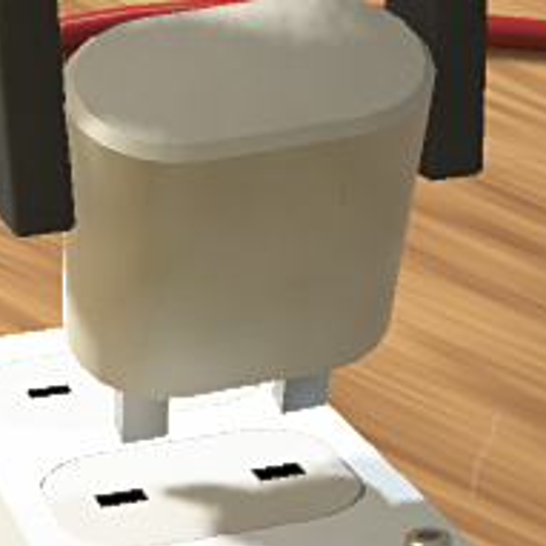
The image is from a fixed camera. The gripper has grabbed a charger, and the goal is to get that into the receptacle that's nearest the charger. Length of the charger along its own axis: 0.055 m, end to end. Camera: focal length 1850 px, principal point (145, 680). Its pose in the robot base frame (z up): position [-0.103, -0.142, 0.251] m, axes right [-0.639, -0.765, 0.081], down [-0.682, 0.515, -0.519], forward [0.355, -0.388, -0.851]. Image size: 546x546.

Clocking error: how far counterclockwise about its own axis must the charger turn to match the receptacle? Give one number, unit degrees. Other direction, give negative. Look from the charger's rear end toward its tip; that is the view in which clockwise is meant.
0
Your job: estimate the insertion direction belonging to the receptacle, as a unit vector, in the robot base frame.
[-0.46, 0.21, -0.86]
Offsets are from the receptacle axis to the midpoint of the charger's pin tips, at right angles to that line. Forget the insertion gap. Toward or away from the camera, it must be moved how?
Toward the camera
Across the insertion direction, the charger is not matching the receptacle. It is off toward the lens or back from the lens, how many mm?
Back from the lens, 3.3 mm.
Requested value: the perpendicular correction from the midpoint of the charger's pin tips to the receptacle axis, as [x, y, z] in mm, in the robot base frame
[-0.3, 4.3, 1.2]
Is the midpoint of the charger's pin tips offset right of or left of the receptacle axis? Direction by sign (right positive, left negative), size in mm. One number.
+3.0
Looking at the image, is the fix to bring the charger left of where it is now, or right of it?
The fix is to bring it left.
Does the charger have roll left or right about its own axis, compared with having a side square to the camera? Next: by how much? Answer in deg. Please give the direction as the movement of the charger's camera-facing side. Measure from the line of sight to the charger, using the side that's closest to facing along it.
Right, 21 degrees
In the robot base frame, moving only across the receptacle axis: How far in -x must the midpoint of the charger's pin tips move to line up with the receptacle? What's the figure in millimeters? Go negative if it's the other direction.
+0.3
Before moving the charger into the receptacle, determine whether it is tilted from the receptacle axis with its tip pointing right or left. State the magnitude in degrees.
Left, 5 degrees
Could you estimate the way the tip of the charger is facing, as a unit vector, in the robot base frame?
[-0.08, 0.00, -1.00]
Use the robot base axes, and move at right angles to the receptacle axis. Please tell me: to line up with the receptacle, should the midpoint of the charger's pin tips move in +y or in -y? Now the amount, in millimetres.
+y, 4.3 mm
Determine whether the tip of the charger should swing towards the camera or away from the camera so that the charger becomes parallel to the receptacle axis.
Towards
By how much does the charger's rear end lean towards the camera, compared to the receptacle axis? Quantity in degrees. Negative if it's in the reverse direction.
+25
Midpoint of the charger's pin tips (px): (219, 417)
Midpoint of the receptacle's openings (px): (200, 484)
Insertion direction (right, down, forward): [0.06, 0.87, 0.49]
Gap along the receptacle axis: 8.1 mm
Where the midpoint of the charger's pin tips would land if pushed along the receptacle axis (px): (222, 473)
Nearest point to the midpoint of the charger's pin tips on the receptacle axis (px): (197, 428)
